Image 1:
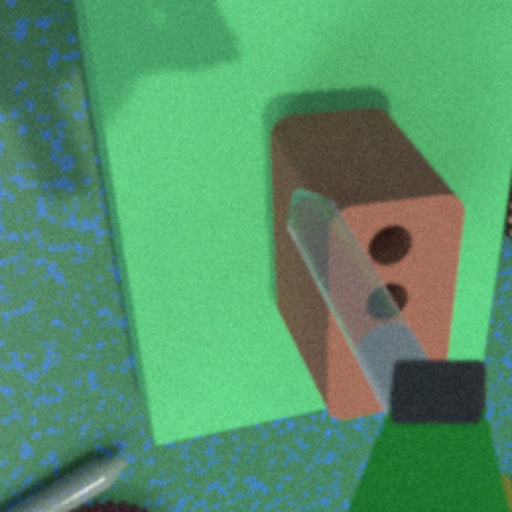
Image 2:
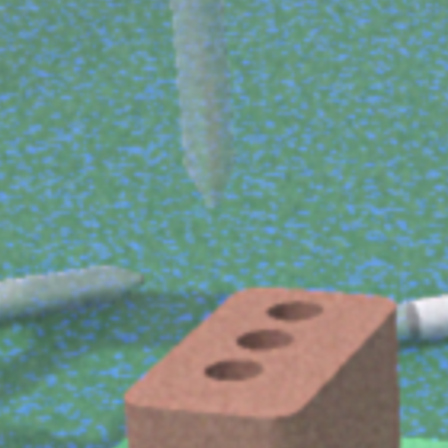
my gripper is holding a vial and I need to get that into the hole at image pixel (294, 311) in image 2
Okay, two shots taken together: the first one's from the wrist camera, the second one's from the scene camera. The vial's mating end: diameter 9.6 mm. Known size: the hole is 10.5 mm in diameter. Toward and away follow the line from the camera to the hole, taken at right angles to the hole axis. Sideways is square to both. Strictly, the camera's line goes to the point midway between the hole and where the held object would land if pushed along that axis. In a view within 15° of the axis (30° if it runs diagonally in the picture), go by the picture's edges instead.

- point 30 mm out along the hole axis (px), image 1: (444,323)
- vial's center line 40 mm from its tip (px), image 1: (371,322)
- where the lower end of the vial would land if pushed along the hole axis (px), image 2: (216,262)
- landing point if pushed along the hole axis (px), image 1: (281,165)
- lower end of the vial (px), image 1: (299,194)
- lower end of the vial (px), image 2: (213,205)
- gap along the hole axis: 11.7 mm
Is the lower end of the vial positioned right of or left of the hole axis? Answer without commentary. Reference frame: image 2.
left
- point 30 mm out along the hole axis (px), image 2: (287,155)
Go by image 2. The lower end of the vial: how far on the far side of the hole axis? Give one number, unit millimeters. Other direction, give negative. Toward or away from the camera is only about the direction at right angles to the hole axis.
29.5
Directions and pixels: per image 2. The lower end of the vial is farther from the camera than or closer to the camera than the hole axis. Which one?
farther
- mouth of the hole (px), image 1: (390,245)
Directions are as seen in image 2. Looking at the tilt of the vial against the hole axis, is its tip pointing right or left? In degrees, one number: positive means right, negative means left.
1
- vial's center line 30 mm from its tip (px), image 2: (201,54)
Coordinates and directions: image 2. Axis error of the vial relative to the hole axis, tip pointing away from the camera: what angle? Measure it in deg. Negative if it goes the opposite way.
1
